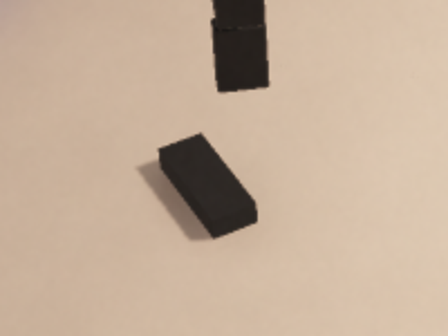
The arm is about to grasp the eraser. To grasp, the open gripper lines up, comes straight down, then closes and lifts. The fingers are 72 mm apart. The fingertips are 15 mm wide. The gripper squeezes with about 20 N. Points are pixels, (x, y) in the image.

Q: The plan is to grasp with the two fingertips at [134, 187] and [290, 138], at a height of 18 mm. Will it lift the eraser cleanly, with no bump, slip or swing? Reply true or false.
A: false
